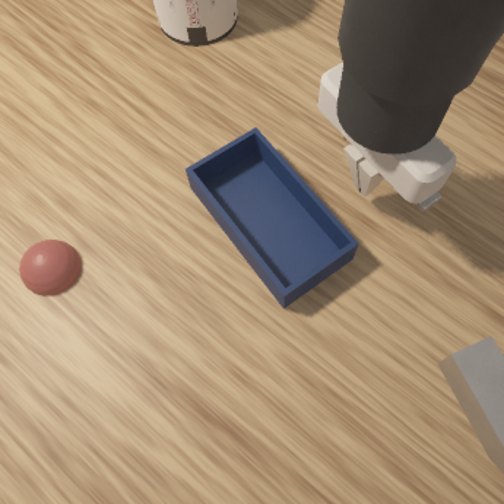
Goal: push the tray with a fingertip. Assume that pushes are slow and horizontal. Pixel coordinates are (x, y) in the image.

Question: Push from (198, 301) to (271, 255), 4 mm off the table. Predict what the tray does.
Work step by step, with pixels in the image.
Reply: In the image, it goes mostly right.
The center of mass is at (269, 216).
The push's line passes below the center of mass.
Pushing right, below the center of mass, turns it counterclockwise.
Answer: It slides, and turns counterclockwise by about 15° (seen from above).
